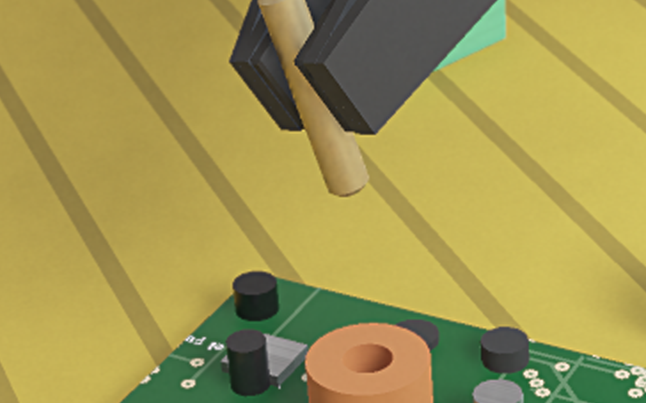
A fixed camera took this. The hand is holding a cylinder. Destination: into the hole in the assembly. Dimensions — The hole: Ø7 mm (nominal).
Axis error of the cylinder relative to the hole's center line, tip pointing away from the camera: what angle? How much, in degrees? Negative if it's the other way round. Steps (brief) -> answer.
If it were straight, the cylinder would be seen about 60° from end-on
It's seen about 65° from end-on
Its back end leans 65 - 60 = 5° further from the camera, so its tip points nearer to the camera
So: -5
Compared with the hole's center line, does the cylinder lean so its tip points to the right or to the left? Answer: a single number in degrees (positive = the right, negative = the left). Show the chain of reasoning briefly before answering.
Tip at (350, 189)
20 mm back along its center line: (301, 56)
If it were straight, that would be at (340, 53)
The difference has a component of 38.8 px to the left
At about 7.83 px/mm, that's 38.8 / 7.83 = 5.0 mm
Its back end leans asin(5.0 / 20) = 14° that way, so its tip points to the right
So: 14
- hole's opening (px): (367, 358)
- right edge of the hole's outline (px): (393, 356)
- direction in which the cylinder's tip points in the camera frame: [0.32, 0.88, 0.36]
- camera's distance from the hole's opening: 29.8 cm
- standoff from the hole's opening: 27.1 mm
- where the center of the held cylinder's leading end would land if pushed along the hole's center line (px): (363, 361)
